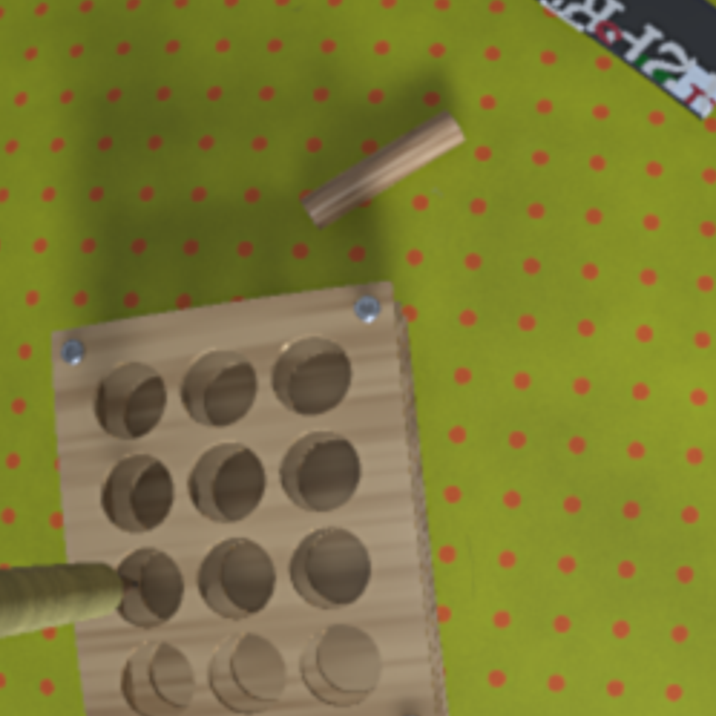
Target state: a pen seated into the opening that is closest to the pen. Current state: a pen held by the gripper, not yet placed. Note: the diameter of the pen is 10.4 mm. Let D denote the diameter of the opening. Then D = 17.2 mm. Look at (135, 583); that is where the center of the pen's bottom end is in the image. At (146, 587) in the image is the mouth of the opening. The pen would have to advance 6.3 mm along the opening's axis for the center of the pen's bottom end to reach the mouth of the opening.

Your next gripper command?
It's lined up and straight, so guide it straight in.
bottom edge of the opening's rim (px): (151, 627)
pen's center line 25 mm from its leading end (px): (90, 590)
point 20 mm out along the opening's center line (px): (112, 591)
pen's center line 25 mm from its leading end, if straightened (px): (90, 589)
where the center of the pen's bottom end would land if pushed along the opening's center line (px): (145, 582)
